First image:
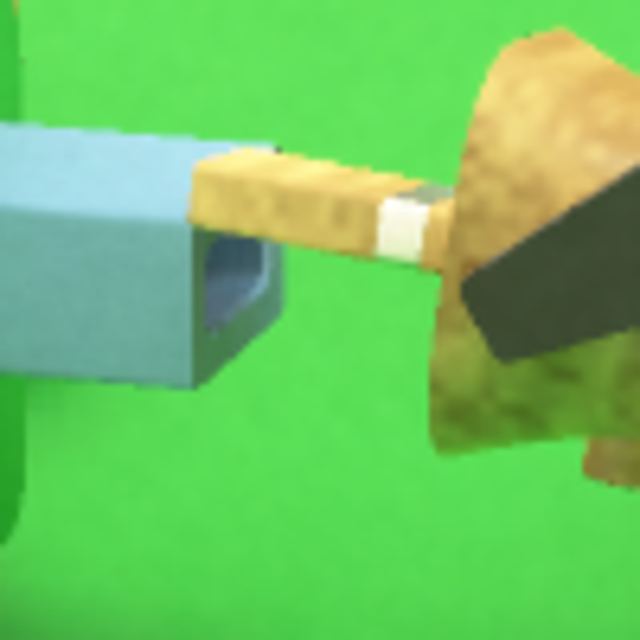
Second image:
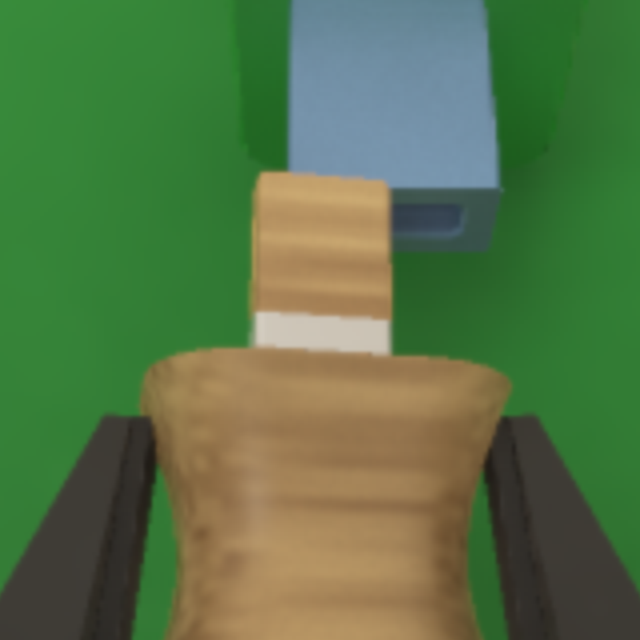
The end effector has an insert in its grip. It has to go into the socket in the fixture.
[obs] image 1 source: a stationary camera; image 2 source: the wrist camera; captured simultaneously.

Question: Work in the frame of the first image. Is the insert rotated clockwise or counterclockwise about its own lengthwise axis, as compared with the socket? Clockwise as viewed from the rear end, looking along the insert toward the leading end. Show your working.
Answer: Across its leading end, its midline runs from (211, 216) to (220, 154)
Matched to the socket, that would run from (213, 215) to (218, 155)
So it's rolled about 10° clockwise
So: clockwise
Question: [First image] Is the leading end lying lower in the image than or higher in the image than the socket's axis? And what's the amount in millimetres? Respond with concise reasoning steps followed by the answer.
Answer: Leading end at (215, 185), socket at (238, 267)
Gap along the axis ≈ 0.7 mm
Pushed straight in, it lands at (206, 184)
Its miss has a component of 79.3 px up in the image
Scale that way ≈ 13.6 px/mm
Offset = 79.3 / 13.6 = 5.8 mm
So: 5.8 mm higher
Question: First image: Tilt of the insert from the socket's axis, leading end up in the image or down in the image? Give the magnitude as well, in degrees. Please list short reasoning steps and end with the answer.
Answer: Leading end at (215, 185)
20 mm back along its center line: (476, 236)
If it were straight, that would be at (478, 208)
The difference has a component of 28.4 px down in the image
At about 13.82 px/mm, that's 28.4 / 13.82 = 2.1 mm
Its rear end leans asin(2.1 / 20) = 6° that way, so its leading end points up in the image
So: 6° up
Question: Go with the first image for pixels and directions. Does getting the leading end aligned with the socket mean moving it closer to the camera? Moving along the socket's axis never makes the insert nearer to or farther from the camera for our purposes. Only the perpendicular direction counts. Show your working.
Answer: The first image: leading end at (215, 185), socket at (238, 267)
The second image: leading end at (321, 185), socket at (391, 221)
Let g be the gap along the axis, d the offset away from the first image's camera, and s the offset downward in the first image
s ≈ -5.8 mm
In the first image it looks -2.2 mm out along the axis: 0.95 g + 0.3 d = -2.2
In the second image it looks -6.8 mm across the axis (right is positive): 0.94 d - 0.34 s = -6.8
Solving: g = 0.6 mm, d = -9.3 mm
So: no
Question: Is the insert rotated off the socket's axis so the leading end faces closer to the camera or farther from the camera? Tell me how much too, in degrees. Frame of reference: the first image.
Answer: 1° closer
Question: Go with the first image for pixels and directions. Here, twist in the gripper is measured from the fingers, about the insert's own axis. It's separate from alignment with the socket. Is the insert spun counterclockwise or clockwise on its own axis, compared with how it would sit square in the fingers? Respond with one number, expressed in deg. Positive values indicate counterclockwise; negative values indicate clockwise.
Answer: -10
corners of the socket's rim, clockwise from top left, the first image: (207, 252), (268, 201), (269, 281), (208, 333)
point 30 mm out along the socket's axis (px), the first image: (628, 301)
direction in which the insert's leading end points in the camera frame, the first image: [-0.96, -0.19, 0.21]
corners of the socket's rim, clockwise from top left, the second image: (322, 206), (463, 206), (458, 236), (322, 236)
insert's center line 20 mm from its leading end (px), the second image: (319, 381)
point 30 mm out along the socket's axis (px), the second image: (398, 498)
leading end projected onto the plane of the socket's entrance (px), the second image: (321, 179)
